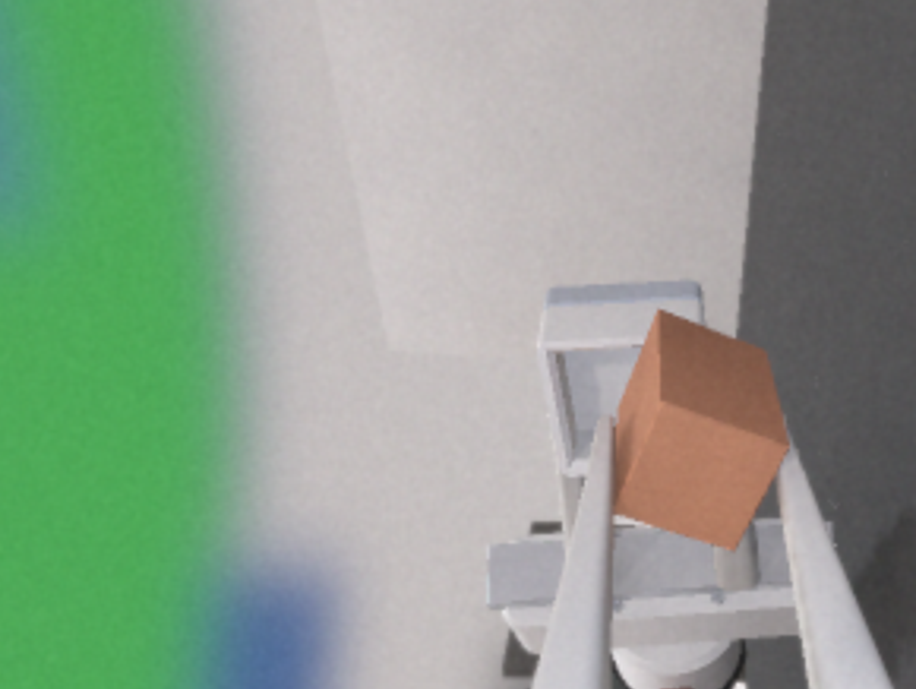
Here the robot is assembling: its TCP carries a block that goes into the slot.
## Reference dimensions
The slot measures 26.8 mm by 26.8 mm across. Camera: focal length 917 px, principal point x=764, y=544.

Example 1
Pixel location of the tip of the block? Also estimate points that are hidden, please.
x=690, y=378
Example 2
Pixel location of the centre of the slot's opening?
x=630, y=409
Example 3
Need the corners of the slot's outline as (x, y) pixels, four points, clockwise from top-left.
x=554, y=356, x=691, y=348, x=698, y=456, x=574, y=464
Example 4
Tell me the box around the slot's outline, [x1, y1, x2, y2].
[554, 348, 698, 464]
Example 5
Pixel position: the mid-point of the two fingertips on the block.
x=691, y=421
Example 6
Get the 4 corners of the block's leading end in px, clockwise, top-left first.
x=659, y=310, x=762, y=350, x=719, y=440, x=620, y=405
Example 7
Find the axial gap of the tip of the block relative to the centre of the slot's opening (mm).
6.9 mm
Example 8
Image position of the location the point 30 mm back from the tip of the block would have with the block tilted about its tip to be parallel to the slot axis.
x=698, y=474
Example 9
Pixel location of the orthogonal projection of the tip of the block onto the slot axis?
x=630, y=428
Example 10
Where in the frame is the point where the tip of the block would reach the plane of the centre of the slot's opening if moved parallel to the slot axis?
x=689, y=359
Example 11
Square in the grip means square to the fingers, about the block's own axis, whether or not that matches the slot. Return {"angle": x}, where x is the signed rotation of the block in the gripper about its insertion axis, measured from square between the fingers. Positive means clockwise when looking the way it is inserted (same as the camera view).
{"angle": 26}
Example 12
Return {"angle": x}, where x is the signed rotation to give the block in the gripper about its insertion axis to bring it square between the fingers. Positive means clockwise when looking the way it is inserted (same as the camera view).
{"angle": -26}
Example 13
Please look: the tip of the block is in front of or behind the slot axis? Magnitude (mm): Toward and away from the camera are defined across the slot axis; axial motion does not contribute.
in front, 11.6 mm
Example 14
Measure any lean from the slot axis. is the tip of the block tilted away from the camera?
yes
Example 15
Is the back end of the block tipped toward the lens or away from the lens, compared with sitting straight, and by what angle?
Toward the lens, 7°
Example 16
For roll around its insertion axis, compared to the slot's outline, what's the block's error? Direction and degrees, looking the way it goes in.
Clockwise 26°
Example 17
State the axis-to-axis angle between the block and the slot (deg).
7°
